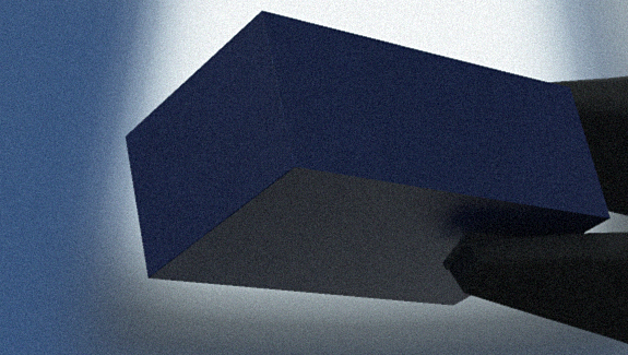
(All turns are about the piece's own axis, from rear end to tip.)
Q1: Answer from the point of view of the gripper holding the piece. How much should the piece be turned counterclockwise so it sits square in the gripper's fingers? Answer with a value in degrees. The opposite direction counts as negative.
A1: -20
